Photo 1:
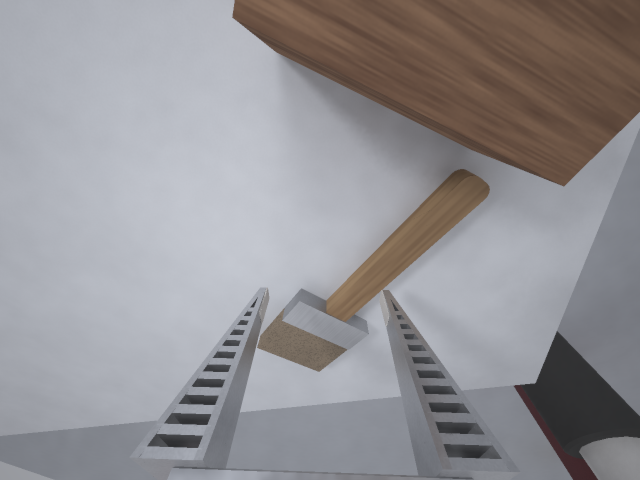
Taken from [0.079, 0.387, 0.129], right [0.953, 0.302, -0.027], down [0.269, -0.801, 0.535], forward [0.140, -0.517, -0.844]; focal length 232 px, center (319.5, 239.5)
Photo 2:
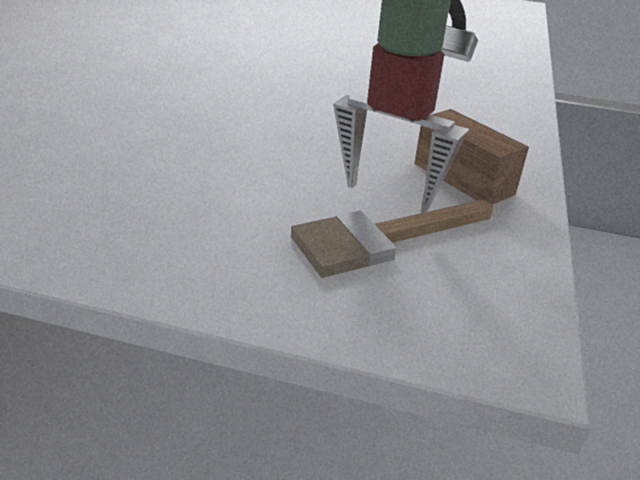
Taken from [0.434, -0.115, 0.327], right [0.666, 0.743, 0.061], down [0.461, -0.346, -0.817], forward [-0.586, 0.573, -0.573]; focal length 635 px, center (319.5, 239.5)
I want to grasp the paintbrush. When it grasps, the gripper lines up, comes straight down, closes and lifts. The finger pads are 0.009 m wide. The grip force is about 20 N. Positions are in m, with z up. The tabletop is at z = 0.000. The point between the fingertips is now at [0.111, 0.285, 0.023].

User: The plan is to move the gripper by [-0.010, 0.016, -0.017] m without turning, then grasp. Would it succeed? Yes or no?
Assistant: No

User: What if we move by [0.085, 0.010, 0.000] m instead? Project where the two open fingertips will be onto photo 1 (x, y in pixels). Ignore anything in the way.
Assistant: [397, 312] and [505, 314]

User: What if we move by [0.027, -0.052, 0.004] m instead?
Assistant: [290, 352] and [384, 355]

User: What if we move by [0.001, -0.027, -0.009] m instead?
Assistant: [265, 309] and [362, 311]

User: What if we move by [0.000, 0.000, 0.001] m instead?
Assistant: [268, 294] and [380, 296]

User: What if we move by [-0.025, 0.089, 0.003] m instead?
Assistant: [248, 133] and [421, 134]
